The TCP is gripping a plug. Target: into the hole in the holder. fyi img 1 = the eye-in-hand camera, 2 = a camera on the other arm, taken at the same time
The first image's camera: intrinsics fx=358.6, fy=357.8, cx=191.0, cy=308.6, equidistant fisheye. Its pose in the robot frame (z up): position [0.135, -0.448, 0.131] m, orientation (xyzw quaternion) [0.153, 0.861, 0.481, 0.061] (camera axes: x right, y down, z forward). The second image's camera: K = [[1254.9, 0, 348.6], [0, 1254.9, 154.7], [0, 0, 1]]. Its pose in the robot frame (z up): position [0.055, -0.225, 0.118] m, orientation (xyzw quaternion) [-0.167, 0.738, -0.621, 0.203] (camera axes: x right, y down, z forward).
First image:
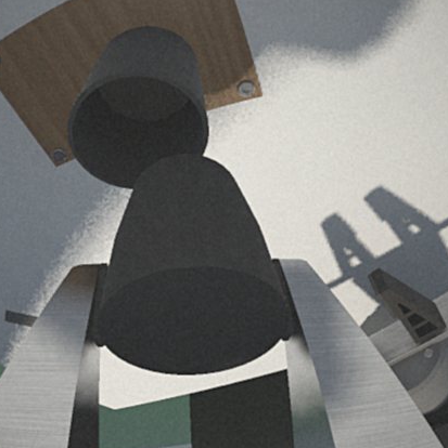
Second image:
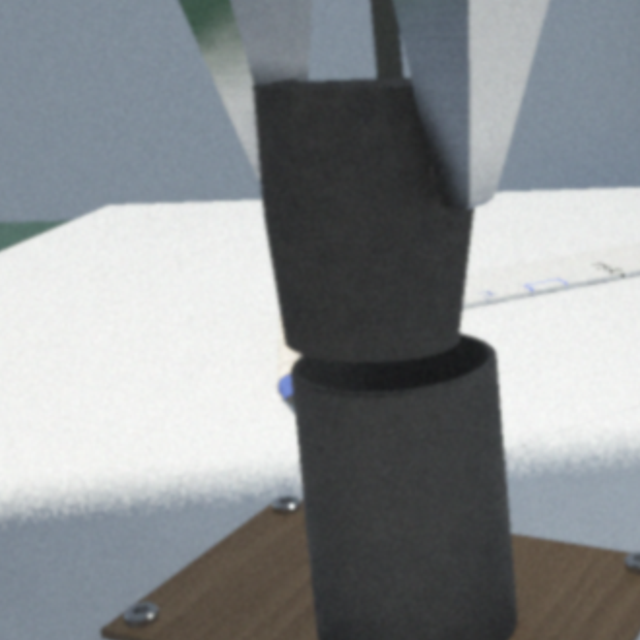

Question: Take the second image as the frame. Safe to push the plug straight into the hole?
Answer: Not yet. Swing the plug's back end 4 degrees to the left and 3 degrees nearer to the camera, pivoting on its leading end. Move the plug 3.2 mm to the right and 18.3 mm further from the camera. Then push it straight in.
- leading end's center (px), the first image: [185, 200]
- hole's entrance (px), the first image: [137, 136]
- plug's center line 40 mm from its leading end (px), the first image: [193, 331]
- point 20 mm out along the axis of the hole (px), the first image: [130, 183]
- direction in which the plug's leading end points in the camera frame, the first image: [-0.05, -0.80, 0.60]
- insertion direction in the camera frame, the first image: [-0.04, -0.85, 0.53]
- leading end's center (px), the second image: [371, 339]
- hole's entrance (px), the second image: [393, 359]
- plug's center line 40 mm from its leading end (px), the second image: [365, 85]
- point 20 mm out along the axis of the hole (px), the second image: [383, 246]
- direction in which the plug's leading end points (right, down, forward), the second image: [0.03, 0.99, 0.10]
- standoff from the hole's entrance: 9.4 mm
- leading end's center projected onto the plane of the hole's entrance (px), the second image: [377, 396]
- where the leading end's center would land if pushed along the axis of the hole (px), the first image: [184, 178]
